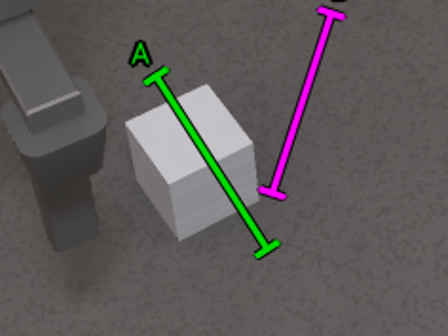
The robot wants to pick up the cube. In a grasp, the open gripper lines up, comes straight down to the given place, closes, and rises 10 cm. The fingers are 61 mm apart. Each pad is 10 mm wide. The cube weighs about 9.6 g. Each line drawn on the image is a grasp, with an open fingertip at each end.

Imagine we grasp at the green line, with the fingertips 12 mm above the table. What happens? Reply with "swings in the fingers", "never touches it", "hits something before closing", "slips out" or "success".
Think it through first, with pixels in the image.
Open fingertips: [156, 76] and [267, 249]
Way in: clear.
The fingers overlap it by 10 mm from their tips.
Width at the pads: 21 mm
Once gripped, the pads press on it head-on.
Weight: about 9.6 g
Center of mass: [193, 162], 4 mm horizontally from the middle of where it's gripped
The pads can hold that.
Answer: success
